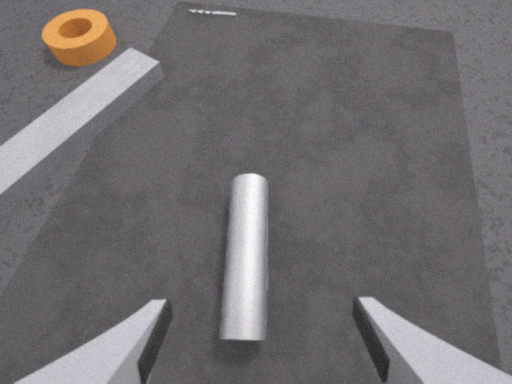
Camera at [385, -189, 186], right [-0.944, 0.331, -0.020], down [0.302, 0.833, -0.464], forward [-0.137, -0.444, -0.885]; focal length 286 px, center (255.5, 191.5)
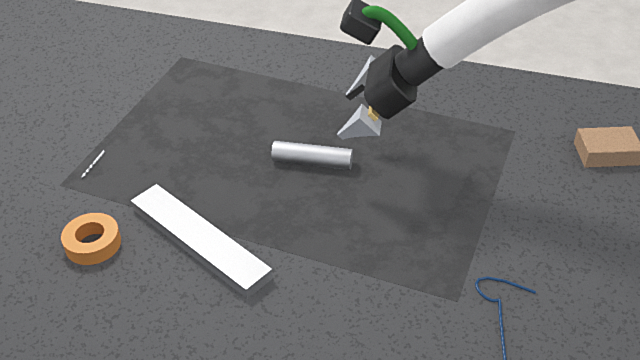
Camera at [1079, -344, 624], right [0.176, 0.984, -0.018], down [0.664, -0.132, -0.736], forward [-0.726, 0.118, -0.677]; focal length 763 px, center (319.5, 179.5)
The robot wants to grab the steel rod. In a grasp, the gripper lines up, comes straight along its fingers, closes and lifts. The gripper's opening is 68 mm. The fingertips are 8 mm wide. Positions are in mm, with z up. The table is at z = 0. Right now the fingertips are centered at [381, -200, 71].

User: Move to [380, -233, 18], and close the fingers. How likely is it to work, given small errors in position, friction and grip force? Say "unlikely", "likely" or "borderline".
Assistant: likely

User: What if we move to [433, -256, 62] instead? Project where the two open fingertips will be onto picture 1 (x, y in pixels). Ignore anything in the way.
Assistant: [45, 228] and [190, 226]

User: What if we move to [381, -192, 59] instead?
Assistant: [184, 332] and [354, 330]

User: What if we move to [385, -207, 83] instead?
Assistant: [148, 288] and [344, 286]

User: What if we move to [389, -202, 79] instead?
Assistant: [142, 309] and [336, 306]
